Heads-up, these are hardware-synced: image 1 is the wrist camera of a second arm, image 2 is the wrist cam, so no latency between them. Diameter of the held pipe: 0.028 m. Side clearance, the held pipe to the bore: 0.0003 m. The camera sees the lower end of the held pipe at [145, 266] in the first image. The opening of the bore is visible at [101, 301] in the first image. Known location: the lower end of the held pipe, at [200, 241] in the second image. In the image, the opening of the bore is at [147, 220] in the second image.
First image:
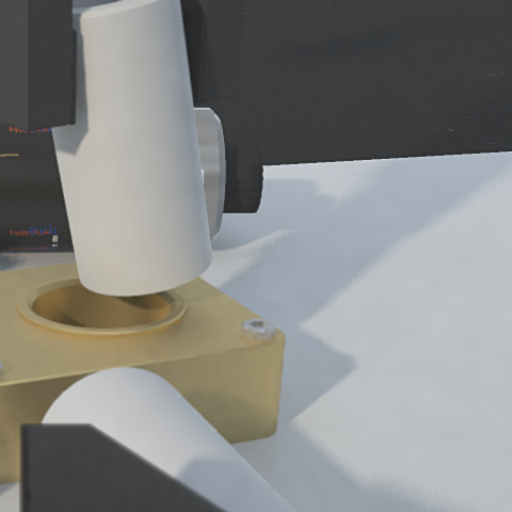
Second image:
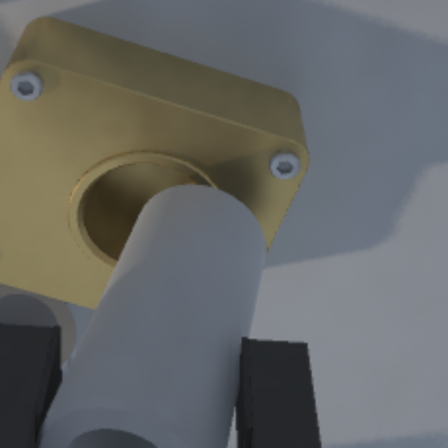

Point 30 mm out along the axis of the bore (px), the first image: [104, 156]
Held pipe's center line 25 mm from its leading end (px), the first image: [127, 151]
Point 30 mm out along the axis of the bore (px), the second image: [134, 330]
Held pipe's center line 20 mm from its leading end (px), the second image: [178, 307]
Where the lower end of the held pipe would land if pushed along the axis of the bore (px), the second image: [200, 224]
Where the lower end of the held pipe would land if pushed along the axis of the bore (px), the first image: [144, 290]
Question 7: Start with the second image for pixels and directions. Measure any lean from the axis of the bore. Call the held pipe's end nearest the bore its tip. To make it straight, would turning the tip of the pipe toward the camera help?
Yes
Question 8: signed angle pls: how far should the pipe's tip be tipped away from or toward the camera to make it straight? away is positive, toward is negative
-3°
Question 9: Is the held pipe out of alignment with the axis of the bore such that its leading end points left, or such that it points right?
Right
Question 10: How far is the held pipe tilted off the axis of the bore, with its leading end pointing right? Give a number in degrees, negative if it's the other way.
11
